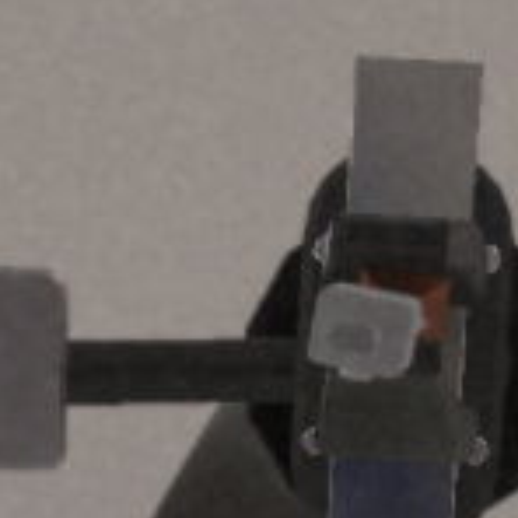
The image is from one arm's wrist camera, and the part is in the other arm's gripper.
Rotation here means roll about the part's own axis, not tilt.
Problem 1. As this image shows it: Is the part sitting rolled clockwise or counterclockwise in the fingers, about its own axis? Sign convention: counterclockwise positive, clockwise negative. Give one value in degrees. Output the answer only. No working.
-9
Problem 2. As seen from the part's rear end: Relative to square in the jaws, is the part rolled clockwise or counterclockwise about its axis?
counterclockwise
